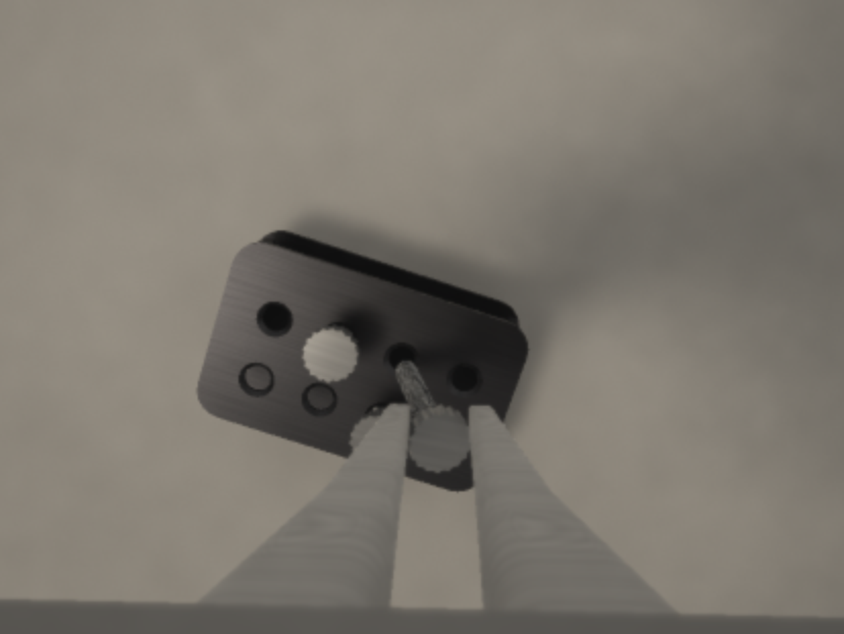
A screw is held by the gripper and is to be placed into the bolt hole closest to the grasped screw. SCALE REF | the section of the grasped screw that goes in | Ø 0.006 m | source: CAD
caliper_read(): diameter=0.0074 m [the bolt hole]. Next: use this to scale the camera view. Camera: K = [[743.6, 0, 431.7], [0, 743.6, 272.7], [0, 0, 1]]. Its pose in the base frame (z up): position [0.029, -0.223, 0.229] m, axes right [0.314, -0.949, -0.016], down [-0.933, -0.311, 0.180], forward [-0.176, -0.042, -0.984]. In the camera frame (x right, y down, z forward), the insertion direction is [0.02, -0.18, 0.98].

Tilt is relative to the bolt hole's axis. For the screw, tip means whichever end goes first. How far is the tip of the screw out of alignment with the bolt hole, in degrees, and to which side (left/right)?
15 degrees, left
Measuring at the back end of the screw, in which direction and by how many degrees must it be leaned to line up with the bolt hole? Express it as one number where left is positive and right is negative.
+15°
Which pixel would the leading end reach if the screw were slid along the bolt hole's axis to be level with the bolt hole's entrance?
(406, 363)
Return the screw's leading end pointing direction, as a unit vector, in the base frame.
[0.01, 0.26, -0.97]
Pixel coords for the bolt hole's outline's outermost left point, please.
(388, 357)
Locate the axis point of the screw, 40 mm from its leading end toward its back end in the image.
(439, 440)
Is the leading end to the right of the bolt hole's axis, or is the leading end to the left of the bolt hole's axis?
right
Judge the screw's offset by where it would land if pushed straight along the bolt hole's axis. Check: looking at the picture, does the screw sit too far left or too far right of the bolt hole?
Too far right
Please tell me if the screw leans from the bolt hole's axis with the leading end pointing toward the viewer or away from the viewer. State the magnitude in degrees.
toward, 3°
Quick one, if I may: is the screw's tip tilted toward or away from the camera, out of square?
Toward
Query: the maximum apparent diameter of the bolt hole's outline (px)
26 px
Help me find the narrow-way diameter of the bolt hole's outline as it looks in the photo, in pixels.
25 px
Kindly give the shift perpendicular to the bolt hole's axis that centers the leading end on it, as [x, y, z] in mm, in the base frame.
[0.4, 1.6, 0.0]
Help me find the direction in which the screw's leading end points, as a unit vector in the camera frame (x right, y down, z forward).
[-0.22, -0.26, 0.94]
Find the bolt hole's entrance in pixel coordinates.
(401, 360)
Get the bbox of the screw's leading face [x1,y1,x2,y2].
[395, 361, 415, 380]
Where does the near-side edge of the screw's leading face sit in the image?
(407, 361)
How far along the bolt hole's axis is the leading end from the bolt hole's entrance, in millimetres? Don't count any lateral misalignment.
6.8 mm
